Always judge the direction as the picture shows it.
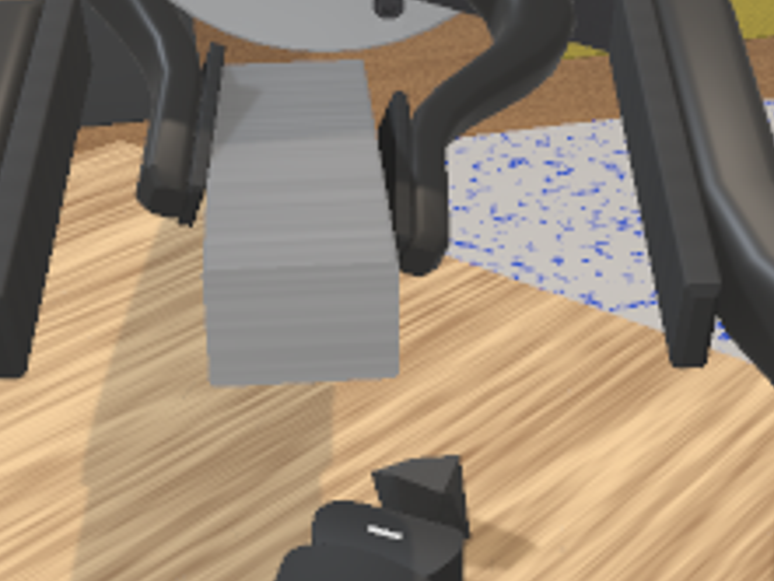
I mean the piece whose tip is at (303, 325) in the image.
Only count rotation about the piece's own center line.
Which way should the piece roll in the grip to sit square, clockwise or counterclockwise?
Clockwise
